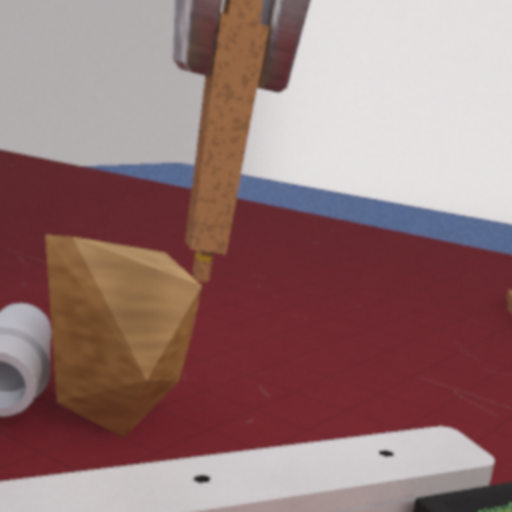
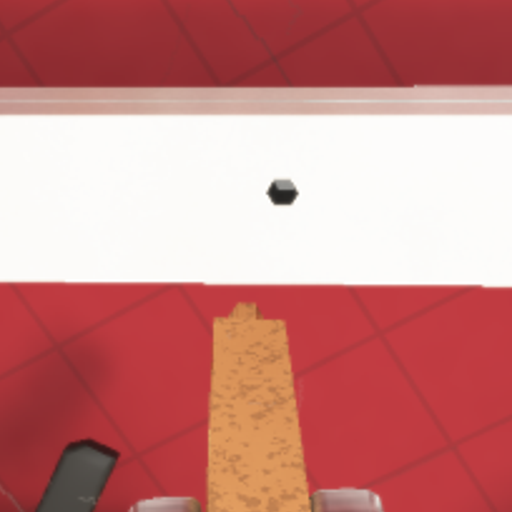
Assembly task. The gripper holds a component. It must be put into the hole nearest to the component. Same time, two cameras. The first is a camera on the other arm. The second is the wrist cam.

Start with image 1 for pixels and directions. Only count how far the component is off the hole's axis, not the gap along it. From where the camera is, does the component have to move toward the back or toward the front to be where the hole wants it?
front
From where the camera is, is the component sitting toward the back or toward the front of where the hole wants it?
back
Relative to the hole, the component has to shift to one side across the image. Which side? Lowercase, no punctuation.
right
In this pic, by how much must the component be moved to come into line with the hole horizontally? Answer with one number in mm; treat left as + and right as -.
-0.9 mm
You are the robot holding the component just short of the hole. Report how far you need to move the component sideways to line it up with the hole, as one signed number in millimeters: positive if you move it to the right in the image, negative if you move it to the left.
+0.9 mm
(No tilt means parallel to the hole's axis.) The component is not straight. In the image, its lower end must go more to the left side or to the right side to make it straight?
right
